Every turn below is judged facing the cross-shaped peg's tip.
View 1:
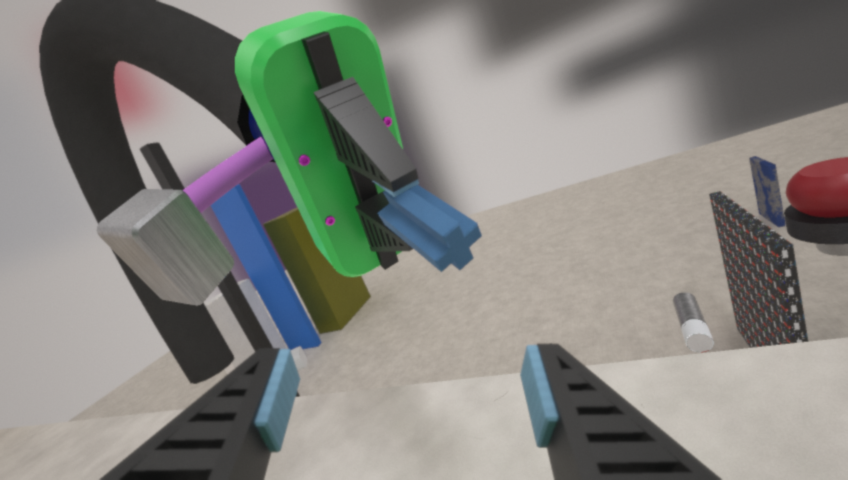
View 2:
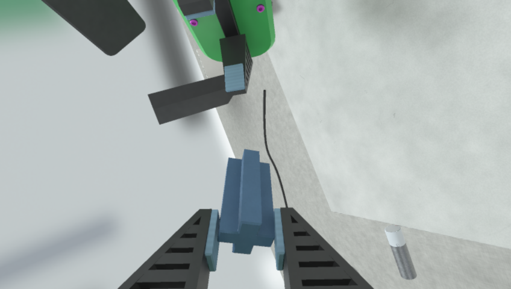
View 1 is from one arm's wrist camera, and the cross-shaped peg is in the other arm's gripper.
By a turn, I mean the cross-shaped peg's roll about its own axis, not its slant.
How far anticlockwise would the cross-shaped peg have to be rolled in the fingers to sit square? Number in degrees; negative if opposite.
-12.6
